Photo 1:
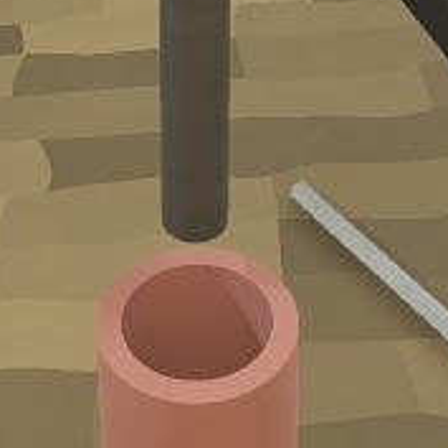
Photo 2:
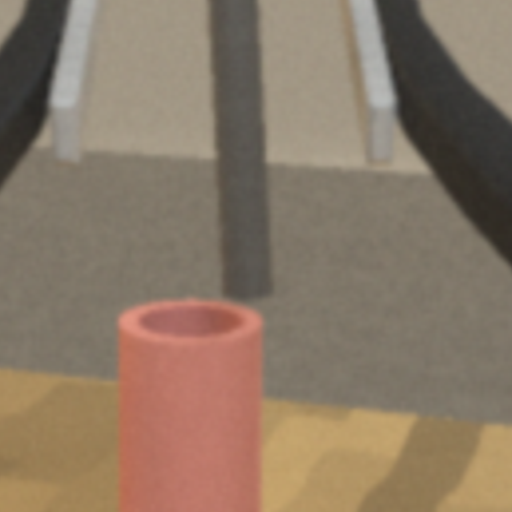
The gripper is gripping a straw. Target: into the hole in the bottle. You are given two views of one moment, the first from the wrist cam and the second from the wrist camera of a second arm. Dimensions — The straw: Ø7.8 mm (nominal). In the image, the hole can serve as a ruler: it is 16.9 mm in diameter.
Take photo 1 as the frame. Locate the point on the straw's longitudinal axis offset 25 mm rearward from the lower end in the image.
[194, 37]
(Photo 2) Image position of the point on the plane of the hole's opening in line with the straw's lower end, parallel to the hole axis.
[247, 328]
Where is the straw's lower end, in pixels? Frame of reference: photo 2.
[248, 293]
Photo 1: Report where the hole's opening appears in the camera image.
[197, 319]
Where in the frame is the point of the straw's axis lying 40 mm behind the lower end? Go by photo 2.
[234, 37]
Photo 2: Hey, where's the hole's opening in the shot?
[190, 320]
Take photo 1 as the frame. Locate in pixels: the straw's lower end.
[194, 217]
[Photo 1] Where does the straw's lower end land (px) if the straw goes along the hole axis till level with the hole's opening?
[195, 256]
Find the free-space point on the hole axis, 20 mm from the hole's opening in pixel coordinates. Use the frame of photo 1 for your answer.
[193, 167]
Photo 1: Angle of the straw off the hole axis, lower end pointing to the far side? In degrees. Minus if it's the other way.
3.0
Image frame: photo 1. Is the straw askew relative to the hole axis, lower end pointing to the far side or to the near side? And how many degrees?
Far side, 3.0 degrees
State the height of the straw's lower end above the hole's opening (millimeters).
5 mm
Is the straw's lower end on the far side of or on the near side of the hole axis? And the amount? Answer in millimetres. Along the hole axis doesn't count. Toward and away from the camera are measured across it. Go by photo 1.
Far side, 10 mm
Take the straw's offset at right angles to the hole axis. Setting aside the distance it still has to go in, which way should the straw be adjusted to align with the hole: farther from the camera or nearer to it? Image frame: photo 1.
Nearer
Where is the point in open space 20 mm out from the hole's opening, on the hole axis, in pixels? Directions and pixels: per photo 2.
[190, 195]
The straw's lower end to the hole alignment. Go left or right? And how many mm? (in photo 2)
Left, 9 mm
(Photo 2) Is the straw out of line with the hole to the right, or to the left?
right
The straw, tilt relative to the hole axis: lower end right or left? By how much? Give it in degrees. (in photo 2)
Right, 3.2 degrees
